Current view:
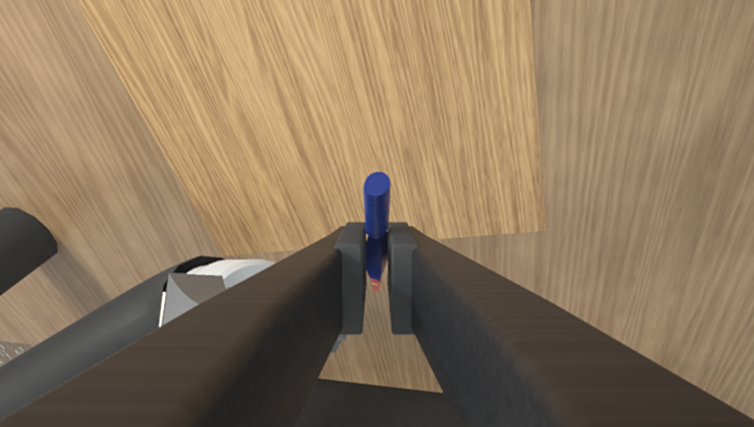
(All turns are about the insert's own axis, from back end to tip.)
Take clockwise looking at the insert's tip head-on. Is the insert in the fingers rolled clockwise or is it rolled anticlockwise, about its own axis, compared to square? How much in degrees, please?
Anticlockwise, 21°
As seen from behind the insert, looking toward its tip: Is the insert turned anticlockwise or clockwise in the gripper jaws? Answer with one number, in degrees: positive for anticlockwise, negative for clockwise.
-21
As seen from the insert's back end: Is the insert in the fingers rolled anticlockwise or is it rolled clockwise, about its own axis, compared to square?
Clockwise
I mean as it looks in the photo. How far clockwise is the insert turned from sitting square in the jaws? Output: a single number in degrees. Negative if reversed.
21
